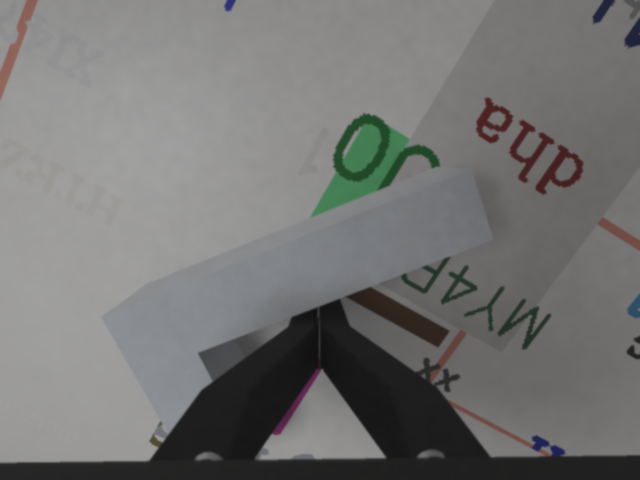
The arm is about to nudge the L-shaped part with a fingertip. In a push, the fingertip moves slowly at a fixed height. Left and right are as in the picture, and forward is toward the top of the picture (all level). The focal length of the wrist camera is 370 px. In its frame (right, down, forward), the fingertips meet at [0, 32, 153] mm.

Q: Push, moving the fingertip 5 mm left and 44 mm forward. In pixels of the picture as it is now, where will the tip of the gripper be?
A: [305, 213]

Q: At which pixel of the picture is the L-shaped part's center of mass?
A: [271, 302]

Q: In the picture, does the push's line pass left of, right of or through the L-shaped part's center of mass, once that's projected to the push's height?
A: Right of it

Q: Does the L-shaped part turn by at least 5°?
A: Yes

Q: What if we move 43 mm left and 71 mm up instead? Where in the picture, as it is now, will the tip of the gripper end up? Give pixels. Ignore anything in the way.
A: [131, 450]

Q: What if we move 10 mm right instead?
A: [342, 318]
